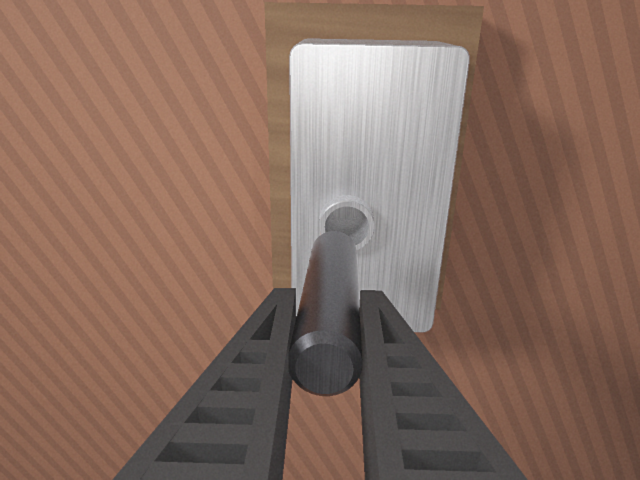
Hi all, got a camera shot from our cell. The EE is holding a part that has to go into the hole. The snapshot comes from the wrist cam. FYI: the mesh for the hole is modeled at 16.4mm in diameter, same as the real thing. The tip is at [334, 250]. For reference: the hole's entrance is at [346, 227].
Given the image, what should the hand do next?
Tilt the part's tail end 7 degrees further from the camera, pivoting on its tip. Move the part 4.6 mm to the right and 1.9 mm further from the camera. Then slide it straight in.
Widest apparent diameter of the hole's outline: 44 px
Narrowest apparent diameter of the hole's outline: 40 px
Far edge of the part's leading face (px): [334, 266]
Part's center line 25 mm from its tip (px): [331, 280]
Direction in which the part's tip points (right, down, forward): [0.06, -0.30, 0.95]
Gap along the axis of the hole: 23.3 mm
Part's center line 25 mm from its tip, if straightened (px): [334, 290]
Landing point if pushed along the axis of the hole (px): [334, 222]
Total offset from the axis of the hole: 5.0 mm
